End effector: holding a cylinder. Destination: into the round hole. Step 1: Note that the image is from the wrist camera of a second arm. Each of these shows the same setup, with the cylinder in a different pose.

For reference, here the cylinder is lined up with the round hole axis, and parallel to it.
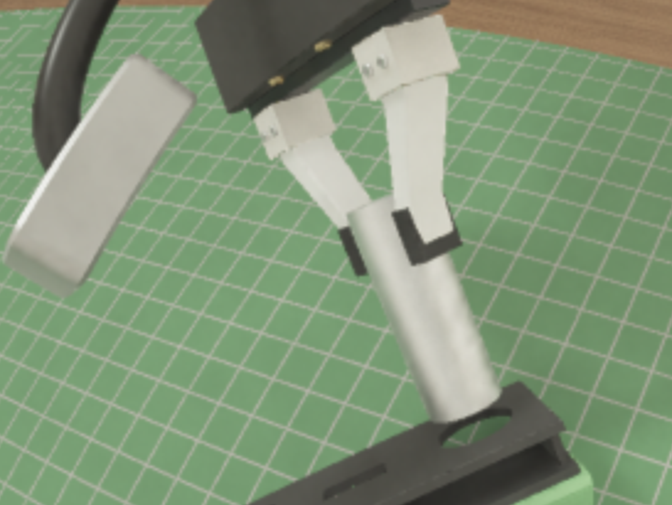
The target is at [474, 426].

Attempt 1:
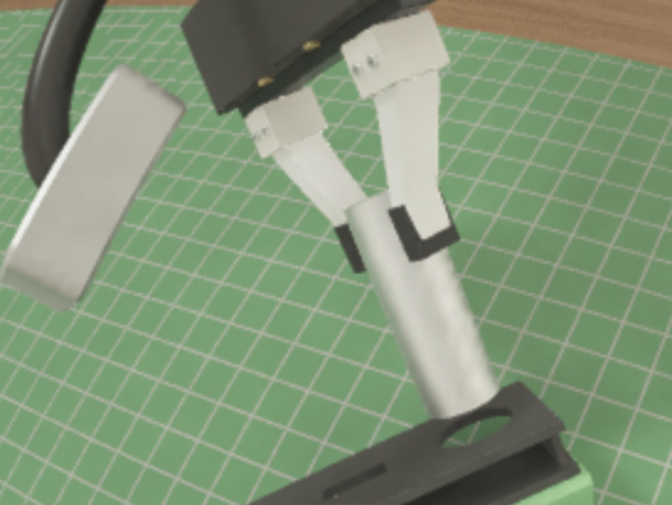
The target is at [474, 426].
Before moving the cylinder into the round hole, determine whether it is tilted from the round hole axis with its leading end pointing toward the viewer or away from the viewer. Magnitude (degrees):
0 deg

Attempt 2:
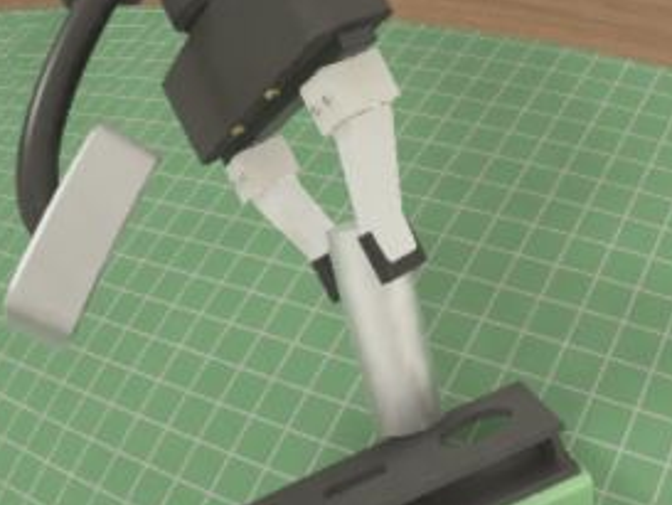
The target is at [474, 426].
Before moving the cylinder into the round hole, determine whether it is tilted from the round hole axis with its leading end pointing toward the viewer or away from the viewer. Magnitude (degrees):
4 deg away
